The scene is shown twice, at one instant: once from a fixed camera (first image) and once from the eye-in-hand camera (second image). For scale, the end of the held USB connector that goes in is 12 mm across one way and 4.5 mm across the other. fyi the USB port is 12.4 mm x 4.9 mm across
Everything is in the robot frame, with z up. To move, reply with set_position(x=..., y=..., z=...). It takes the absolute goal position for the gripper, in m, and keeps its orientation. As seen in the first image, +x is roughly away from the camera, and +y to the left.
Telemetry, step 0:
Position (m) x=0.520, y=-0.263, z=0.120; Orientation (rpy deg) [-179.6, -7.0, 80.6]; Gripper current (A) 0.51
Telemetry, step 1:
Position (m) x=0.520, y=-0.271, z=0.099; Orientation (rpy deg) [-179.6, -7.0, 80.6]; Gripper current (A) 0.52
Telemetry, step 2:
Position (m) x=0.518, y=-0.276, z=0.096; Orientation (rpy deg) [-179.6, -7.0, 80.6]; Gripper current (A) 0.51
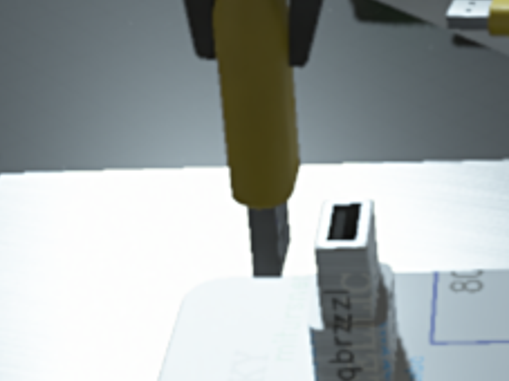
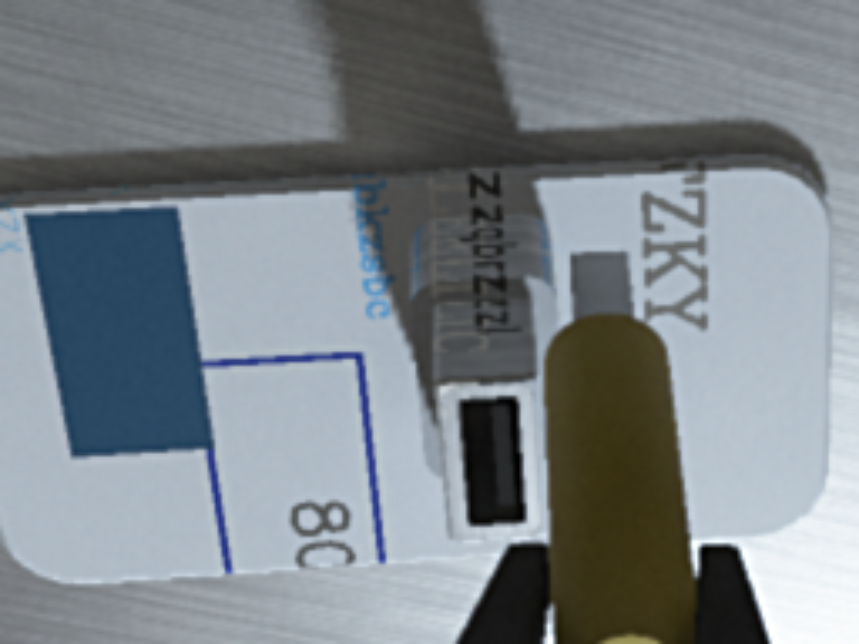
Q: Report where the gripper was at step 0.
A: x=0.520, y=-0.263, z=0.120

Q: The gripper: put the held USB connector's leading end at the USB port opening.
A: set_position(x=0.530, y=-0.287, z=0.094)

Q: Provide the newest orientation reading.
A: [-179.6, -7.0, 80.6]

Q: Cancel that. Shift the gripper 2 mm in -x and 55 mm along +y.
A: set_position(x=0.516, y=-0.221, z=0.096)
